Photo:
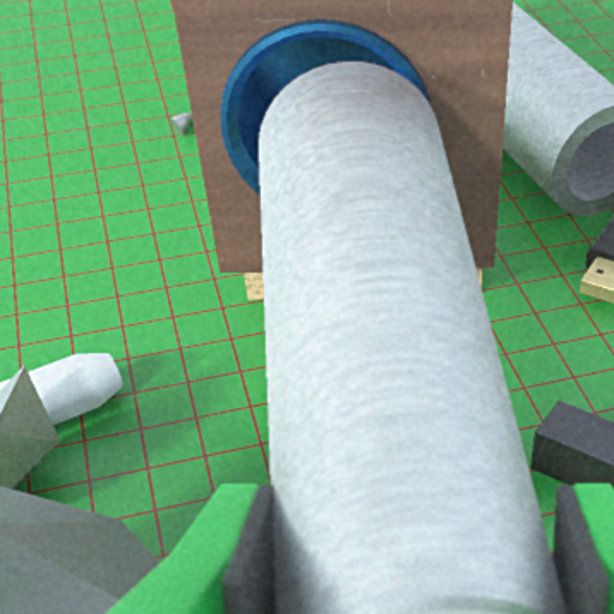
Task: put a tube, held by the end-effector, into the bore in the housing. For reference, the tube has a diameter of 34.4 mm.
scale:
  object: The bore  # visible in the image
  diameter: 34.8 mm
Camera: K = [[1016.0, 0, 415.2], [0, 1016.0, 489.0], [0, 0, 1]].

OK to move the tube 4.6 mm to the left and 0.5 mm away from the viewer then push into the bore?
No. Swing the tube's rear end 5.3° to the left, pivoting on its leading end. Then make that move, and push it straight in.
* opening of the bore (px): (327, 130)
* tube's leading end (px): (350, 150)
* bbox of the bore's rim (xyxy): [237, 42, 415, 207]
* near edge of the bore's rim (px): (330, 42)
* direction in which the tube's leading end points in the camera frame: [-0.12, -0.74, 0.66]
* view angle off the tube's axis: 30.2°

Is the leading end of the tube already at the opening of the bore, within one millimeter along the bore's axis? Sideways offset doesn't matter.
no
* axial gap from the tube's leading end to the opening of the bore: 7.7 mm
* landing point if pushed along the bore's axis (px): (350, 129)
